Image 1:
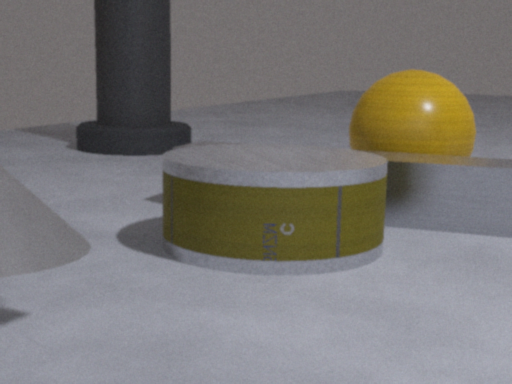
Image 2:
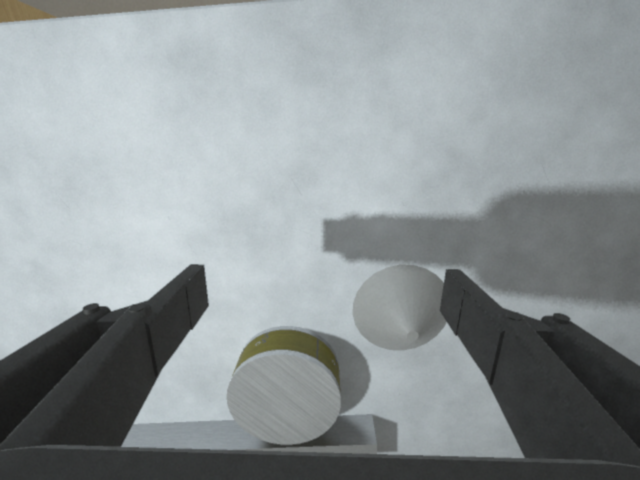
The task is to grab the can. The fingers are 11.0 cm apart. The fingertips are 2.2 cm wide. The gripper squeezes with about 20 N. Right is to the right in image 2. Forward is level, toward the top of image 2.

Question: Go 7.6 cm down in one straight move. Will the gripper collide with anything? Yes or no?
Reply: No
